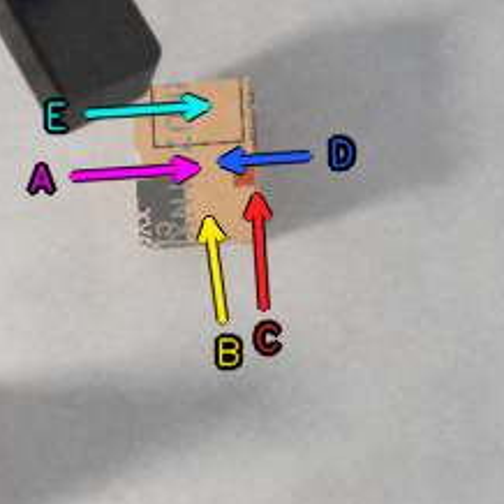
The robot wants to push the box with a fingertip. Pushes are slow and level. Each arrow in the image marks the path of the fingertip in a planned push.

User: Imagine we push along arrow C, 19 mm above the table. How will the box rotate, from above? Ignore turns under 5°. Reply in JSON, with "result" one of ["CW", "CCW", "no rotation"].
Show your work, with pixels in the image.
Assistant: The push goes from [263, 307] to [256, 197].
In the image, it goes mostly up.
The center of mass is at [199, 166].
The push's line passes right of the center of mass.
Pushing up, right of the center of mass, turns it counterclockwise.
Answer: {"result": "CCW"}
